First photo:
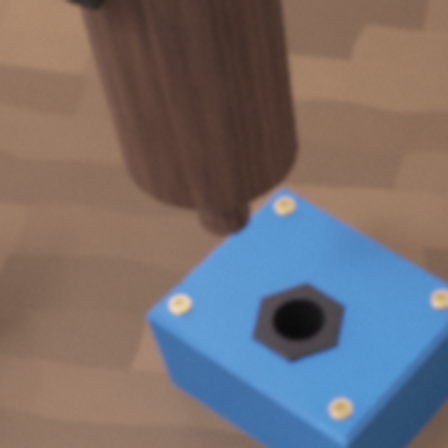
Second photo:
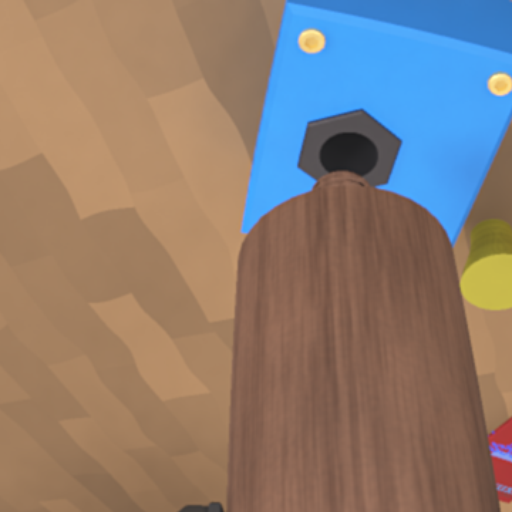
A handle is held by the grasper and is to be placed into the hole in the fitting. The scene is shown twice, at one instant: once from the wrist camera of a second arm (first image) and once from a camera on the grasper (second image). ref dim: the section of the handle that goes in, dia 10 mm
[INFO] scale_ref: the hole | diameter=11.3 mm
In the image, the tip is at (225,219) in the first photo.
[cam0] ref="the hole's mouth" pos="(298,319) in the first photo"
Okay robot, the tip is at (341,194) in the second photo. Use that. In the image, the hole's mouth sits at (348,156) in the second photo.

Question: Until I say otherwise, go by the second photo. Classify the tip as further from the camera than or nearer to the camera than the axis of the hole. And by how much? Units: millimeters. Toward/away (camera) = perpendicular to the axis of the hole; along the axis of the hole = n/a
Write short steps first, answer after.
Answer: The second photo: tip at (341,194), hole at (348,156)
The first photo: tip at (225,219), hole at (298,319)
Let g be the gap along the axis, d the offset away from the second photo's camera, and s the offset to the right in the second photo
s ≈ -1.2 mm
In the second photo it looks 6.1 mm out along the axis: 0.59 g + 0.81 d + 0.01 s = 6.1
In the first photo it looks 20.6 mm out along the axis: 0.62 g - 0.47 d + 0.64 s = 20.6
Solving: g = 25.9 mm, d = -11.3 mm
Answer: Nearer, 11.3 mm
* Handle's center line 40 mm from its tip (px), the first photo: (188,31)
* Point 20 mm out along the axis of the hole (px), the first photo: (286,255)
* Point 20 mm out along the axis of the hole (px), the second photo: (347,224)
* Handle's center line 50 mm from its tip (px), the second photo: (360,475)
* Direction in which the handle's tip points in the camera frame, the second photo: [-0.07, -0.80, 0.60]
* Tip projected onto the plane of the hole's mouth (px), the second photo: (343,105)
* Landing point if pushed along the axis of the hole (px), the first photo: (247,305)

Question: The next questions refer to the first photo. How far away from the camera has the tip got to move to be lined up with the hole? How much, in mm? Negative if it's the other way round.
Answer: -6.2

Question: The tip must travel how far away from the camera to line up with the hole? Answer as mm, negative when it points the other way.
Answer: -6.2
